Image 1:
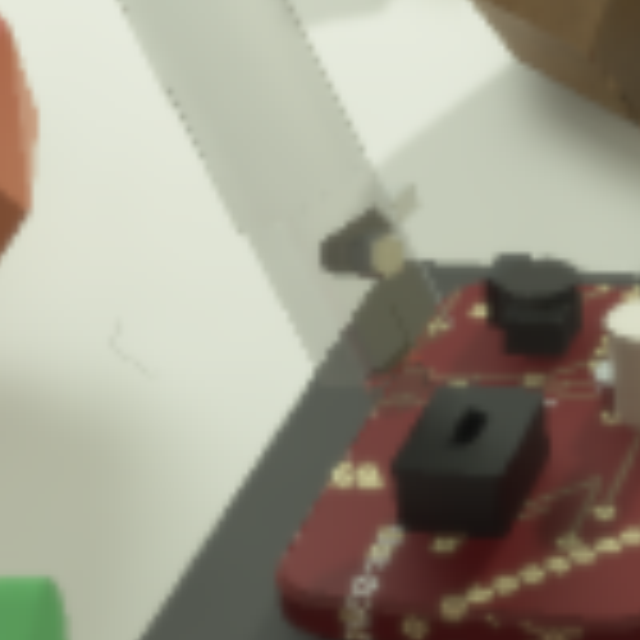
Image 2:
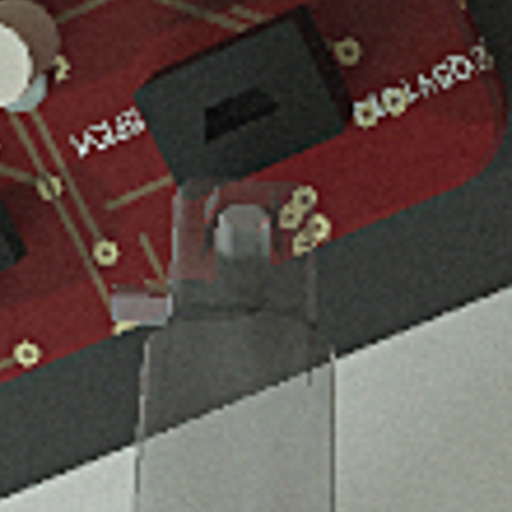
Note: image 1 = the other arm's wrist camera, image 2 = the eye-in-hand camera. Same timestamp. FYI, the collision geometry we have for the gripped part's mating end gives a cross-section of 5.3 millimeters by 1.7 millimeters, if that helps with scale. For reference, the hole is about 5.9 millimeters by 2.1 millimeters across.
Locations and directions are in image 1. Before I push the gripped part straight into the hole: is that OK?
No. Swing the gripped part's rear end 18.8° right and 7.3° towards the camera, pivoting on its tip. Twist it 30.3° counterclockwise, as seen from its rear end. Move the gripped part 4.1 mm right and 3.5 mm towards the camera. Then push it straight in.

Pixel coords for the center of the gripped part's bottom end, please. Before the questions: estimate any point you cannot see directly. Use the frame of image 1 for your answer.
[411, 402]

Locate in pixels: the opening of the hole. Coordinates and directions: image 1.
[468, 428]

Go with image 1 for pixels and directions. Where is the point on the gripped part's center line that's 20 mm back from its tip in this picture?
[297, 180]

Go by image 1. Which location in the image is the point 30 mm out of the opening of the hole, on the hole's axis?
[429, 72]

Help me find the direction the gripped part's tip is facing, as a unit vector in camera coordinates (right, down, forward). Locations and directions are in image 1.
[0.39, 0.84, 0.38]

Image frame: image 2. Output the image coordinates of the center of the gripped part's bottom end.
[244, 190]

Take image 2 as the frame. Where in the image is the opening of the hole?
[238, 112]

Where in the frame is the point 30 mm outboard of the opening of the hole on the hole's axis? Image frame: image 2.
[145, 229]

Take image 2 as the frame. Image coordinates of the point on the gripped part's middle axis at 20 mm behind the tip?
[239, 361]

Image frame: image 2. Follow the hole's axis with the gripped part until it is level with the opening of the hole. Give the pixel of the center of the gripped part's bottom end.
[246, 187]

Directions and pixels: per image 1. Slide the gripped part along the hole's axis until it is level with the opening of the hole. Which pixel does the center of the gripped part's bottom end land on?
[412, 411]

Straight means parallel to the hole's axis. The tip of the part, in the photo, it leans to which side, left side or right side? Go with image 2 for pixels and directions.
left

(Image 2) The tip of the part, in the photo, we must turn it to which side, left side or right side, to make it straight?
right

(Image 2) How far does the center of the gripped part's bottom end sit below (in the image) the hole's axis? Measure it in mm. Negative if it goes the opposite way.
5.3
